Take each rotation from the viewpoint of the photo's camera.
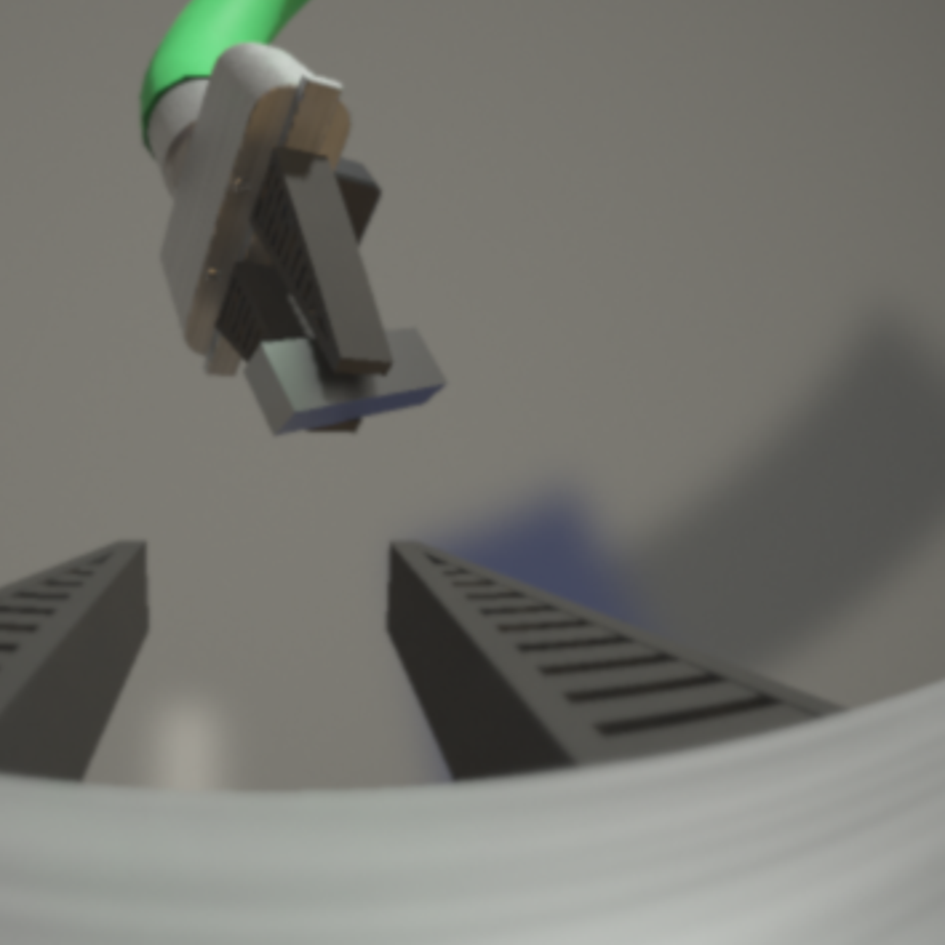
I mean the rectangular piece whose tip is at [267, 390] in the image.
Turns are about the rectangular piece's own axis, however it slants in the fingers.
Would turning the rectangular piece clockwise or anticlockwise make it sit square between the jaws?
anticlockwise
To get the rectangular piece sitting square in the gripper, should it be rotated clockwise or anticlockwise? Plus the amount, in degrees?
16° anticlockwise
